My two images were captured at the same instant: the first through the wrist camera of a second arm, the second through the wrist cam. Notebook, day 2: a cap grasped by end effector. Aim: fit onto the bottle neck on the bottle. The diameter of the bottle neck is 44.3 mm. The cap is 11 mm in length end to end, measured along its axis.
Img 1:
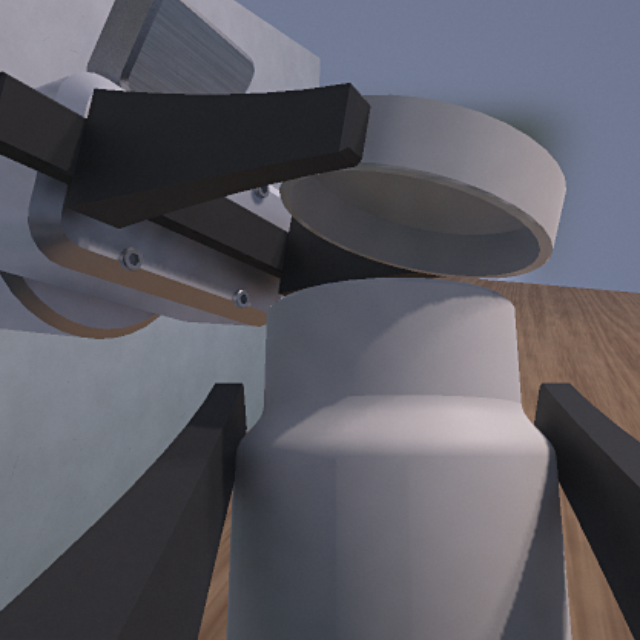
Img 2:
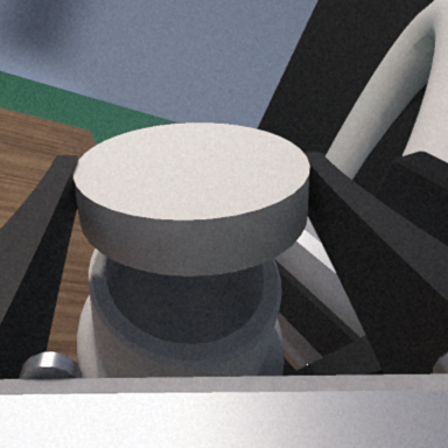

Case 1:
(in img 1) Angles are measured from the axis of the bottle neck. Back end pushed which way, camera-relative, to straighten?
Away from the camera.

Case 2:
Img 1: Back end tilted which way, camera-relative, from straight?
Toward the camera.

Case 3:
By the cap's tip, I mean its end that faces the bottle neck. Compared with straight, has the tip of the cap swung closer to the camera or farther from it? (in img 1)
farther

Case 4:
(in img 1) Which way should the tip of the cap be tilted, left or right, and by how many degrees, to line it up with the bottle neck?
Right, 15 degrees

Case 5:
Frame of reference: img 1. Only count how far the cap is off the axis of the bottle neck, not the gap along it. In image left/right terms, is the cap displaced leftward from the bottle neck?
No

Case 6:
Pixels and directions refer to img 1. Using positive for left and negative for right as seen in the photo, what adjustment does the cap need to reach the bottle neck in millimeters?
+4.3 mm

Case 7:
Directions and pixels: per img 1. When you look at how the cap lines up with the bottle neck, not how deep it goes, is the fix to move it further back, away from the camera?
Yes
